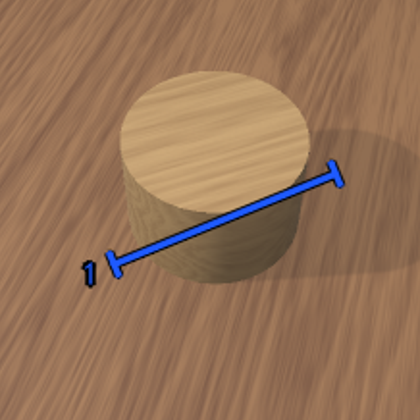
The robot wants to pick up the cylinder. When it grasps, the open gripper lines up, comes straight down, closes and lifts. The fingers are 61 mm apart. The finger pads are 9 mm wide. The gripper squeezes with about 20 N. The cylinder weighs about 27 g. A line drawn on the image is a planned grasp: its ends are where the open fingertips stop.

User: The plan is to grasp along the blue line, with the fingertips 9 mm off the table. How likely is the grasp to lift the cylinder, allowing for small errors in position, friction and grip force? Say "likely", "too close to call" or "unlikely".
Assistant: likely
